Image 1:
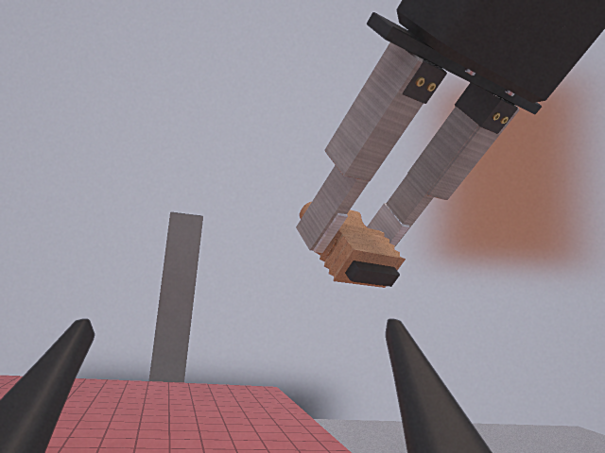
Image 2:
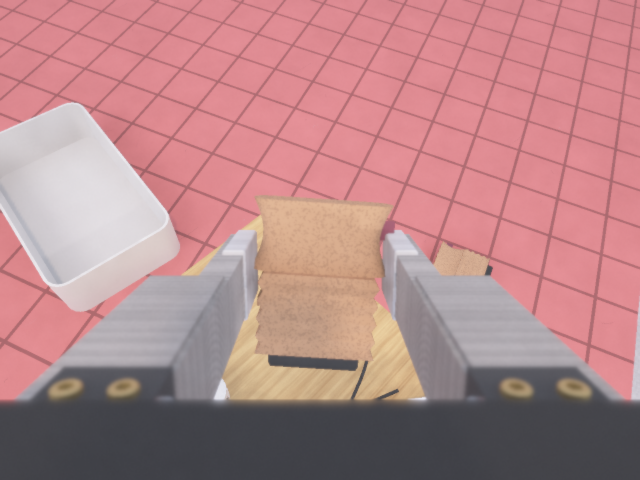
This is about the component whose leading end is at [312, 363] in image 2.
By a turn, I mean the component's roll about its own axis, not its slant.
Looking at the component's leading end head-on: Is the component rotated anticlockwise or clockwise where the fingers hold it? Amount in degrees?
0°
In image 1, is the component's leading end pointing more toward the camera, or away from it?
toward
